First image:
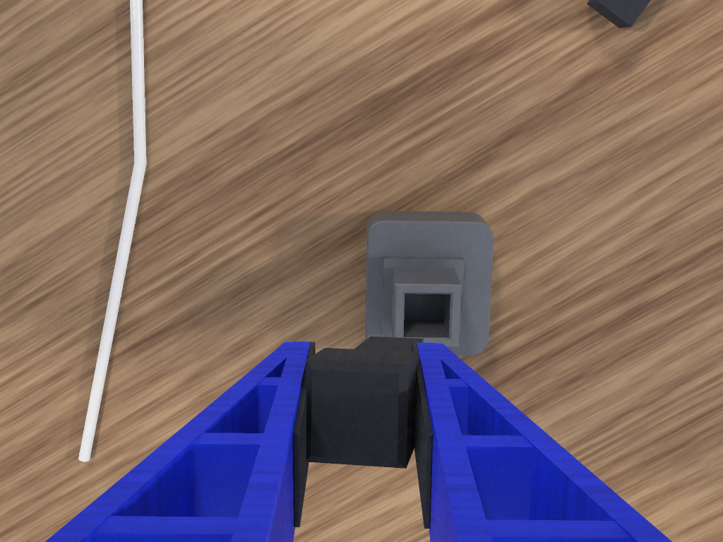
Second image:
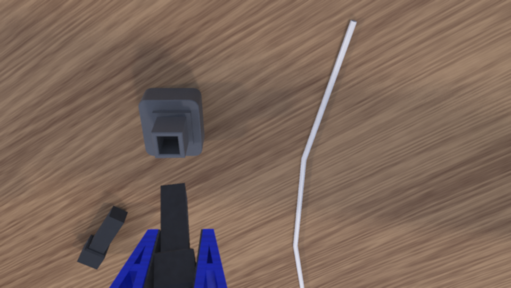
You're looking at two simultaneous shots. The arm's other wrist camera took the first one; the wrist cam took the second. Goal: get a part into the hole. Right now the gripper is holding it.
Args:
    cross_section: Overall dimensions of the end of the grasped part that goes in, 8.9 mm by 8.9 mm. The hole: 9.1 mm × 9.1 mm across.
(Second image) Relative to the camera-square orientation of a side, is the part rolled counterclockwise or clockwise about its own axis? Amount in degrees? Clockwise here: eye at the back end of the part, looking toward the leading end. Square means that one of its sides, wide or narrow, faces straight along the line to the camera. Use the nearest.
Counterclockwise, 6°

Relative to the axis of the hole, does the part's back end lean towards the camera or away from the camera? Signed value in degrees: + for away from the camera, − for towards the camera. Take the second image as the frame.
8

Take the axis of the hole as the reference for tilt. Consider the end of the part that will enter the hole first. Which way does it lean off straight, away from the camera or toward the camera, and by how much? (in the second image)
Toward the camera, 8°

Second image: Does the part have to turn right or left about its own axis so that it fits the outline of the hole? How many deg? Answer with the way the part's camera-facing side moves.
0°

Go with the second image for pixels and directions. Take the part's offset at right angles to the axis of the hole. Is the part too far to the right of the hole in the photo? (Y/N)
Y

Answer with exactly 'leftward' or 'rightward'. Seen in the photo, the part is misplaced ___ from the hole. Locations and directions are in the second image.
rightward

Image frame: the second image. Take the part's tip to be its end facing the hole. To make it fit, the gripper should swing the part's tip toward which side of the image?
Right
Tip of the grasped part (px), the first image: [396, 364]
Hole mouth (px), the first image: [427, 316]
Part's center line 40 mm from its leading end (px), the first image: [357, 412]
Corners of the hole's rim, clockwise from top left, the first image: [404, 294], [450, 294], [449, 338], [403, 337]
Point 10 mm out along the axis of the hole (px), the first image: [430, 331]
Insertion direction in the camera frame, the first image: [0.01, -0.24, 0.97]
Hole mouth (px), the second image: [168, 145]
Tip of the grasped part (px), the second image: [174, 191]
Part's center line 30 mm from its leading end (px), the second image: [176, 262]
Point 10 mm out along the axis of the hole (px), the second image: [164, 159]
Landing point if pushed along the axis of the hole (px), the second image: [185, 147]
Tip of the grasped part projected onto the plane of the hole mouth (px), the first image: [391, 312]
